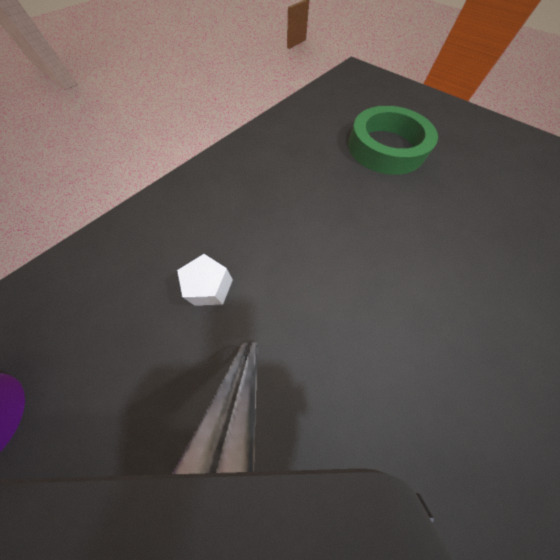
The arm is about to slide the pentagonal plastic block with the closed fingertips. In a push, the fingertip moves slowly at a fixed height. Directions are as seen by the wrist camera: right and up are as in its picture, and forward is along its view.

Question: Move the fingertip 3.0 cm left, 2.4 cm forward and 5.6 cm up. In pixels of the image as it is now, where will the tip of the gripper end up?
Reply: (221, 274)

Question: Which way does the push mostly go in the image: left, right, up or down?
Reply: up

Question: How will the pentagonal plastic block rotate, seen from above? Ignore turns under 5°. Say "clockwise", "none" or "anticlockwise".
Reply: anticlockwise

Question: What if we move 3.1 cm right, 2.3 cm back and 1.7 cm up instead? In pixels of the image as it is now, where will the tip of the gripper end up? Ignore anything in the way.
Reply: (291, 330)

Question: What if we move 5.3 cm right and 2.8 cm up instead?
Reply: (317, 309)

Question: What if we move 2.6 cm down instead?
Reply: (250, 377)
